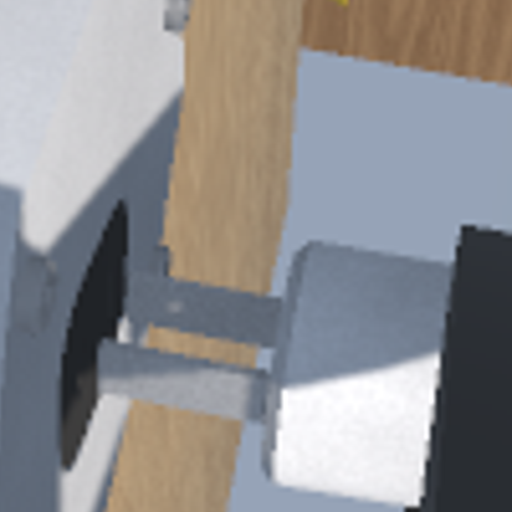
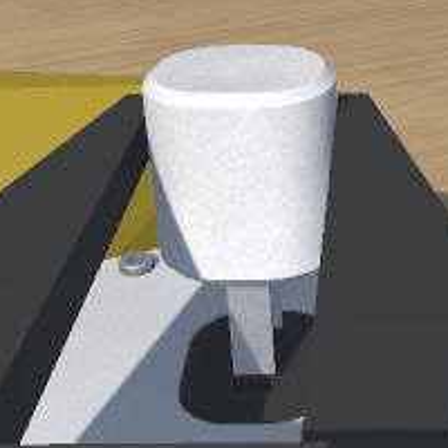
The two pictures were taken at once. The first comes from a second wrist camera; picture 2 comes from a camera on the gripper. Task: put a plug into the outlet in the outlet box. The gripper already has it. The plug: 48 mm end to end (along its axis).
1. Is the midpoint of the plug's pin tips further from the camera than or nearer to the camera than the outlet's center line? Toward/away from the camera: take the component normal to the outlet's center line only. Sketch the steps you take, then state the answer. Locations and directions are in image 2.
Image 2: tip at [259, 349], outlet at [259, 361]
Image 1: tip at [112, 328], outlet at [95, 333]
Let g be the gap along the axis, d the offset away from image 2's camera, and s the offset to the right in image 2
s ≈ 0.1 mm
In image 2 it looks 2.0 mm out along the axis: 0.81 g + 0.59 d = 2.0
In image 1 it looks -0.9 mm across the axis (down is positive): -0.76 d + 0.66 s = -0.9
Solving: g = 1.5 mm, d = 1.3 mm
Answer: Further
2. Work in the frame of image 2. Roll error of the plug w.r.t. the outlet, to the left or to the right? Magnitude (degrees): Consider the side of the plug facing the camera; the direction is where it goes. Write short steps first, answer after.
Across its tip, its midline runs from [239, 349] to [278, 349]
Matched to the outlet, that would run from [239, 349] to [279, 348]
So it's rolled about 2° to the left
Answer: Left, 2°
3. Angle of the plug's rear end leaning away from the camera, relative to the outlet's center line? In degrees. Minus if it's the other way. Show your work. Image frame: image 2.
Tip at [259, 349]
30 mm back along its center line: [247, 182]
If it were straight, that would be at [247, 182]
The difference has a component of 0.0 px nearer to the camera
At about 2.94 px/mm, that's 0.0 / 2.94 = 0.0 mm
Its rear end leans asin(0.0 / 30) = 0° that way
Answer: 0
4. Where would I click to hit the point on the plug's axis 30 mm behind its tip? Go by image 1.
[381, 378]
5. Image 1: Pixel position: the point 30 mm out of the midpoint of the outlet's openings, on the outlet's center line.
[366, 384]
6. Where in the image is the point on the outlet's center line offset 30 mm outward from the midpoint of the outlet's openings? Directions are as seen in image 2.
[247, 195]
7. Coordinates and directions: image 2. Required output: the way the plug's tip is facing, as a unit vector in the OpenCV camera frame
[0.01, 0.92, 0.40]
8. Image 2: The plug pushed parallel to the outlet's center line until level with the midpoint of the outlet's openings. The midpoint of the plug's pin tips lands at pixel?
[260, 357]
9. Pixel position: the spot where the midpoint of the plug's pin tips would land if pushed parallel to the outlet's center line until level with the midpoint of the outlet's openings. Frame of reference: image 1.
[98, 325]
